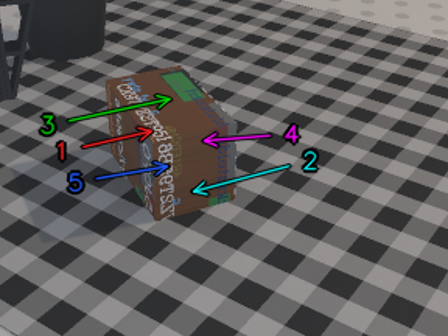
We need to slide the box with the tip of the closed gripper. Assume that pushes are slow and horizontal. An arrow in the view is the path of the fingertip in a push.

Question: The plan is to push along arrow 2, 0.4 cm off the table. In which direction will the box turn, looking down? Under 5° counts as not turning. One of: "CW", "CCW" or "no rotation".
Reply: CW

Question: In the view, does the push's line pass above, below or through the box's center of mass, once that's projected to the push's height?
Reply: Below it

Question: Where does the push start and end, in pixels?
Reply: From (289, 166) to (193, 191)
